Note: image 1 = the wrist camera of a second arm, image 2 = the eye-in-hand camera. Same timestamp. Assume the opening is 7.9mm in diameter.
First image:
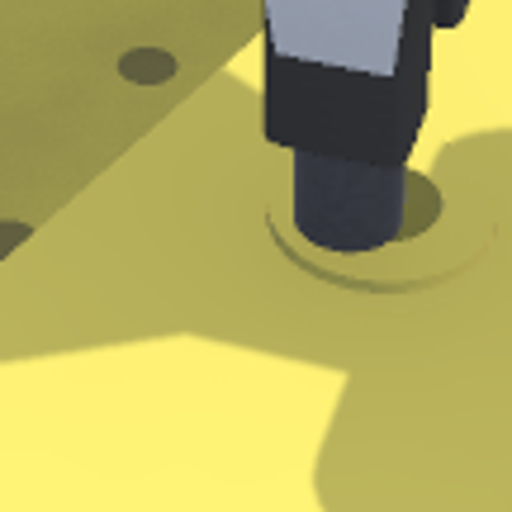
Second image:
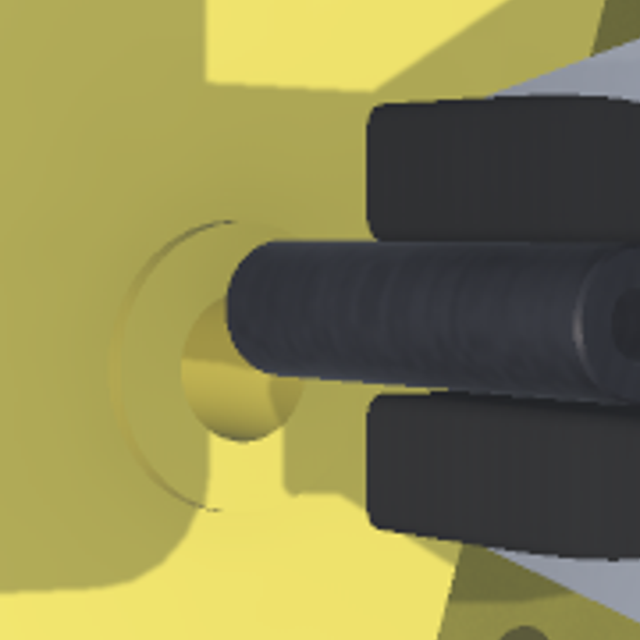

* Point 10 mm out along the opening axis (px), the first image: [389, 80]
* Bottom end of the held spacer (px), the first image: [348, 215]
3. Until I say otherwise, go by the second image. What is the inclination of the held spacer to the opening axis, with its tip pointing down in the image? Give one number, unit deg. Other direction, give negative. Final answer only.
0
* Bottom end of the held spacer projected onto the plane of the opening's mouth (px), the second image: [269, 307]
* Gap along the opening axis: 1 mm
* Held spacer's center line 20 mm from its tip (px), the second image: [567, 320]
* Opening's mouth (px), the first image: [383, 201]
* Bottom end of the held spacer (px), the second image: [282, 307]
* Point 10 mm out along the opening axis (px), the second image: [373, 377]
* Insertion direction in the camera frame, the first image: [-0.07, 0.62, 0.78]
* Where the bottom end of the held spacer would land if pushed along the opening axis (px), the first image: [347, 227]
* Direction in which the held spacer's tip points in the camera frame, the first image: [-0.07, 0.62, 0.78]
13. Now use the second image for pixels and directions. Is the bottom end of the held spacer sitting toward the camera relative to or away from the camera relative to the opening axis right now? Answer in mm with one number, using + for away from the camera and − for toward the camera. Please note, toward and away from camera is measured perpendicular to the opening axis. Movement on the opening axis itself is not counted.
1
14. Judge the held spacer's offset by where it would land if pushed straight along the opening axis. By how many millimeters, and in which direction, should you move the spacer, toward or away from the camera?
1 mm toward the camera
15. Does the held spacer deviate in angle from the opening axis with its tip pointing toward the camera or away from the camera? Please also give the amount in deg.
0°
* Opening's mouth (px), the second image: [244, 367]
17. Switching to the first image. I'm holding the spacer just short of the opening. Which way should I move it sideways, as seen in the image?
Right.
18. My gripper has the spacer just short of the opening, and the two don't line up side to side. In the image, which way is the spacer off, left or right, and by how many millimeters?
Left, 2 mm
